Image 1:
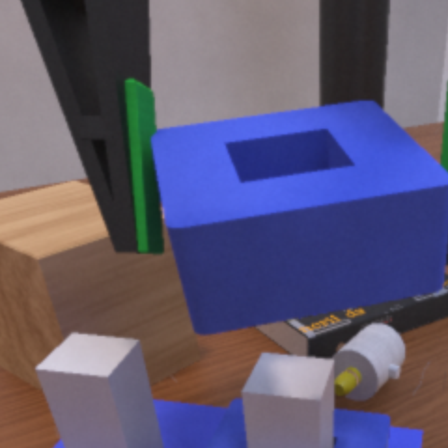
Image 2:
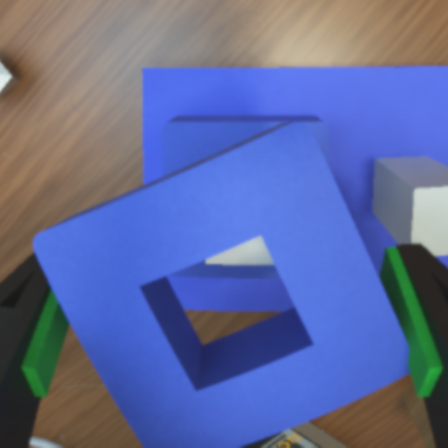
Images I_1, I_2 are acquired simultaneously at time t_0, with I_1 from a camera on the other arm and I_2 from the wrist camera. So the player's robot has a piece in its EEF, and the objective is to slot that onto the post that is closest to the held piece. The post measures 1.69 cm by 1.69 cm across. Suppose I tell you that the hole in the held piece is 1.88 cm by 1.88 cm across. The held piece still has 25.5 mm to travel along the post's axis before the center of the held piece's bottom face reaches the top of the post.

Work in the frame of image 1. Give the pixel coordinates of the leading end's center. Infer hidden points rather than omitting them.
[296, 255]
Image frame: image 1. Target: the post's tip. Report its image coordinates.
[289, 375]
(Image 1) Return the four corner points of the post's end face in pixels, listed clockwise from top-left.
[262, 352], [334, 359], [320, 400], [241, 391]
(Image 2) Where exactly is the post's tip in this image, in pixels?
[243, 229]
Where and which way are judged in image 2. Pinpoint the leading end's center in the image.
[228, 282]
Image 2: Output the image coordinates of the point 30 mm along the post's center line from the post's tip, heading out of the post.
[239, 285]
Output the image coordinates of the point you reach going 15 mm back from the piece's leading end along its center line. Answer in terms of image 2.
[227, 312]
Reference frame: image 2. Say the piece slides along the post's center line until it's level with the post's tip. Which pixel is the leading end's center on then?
[234, 236]
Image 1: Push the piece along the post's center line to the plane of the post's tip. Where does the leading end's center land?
[300, 372]
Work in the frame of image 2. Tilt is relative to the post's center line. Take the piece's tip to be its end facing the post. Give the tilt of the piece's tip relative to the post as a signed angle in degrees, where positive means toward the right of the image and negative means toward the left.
-2°
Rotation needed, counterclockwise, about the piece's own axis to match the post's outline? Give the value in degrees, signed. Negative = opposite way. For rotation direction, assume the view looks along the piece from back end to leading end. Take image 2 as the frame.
-25
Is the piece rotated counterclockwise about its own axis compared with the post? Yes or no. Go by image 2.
yes
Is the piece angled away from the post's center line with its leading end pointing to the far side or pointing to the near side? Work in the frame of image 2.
far side
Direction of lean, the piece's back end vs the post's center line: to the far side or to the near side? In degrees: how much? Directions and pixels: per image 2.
near side, 7 degrees
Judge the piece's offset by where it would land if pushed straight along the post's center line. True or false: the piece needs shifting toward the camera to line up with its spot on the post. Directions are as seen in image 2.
True
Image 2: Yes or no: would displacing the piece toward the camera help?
Yes
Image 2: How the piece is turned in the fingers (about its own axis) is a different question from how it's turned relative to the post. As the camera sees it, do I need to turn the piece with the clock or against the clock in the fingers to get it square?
with
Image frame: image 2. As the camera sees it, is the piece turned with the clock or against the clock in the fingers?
against
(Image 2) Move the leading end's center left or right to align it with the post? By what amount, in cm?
right, 0.19 cm
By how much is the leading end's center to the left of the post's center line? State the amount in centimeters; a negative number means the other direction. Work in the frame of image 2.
0.19
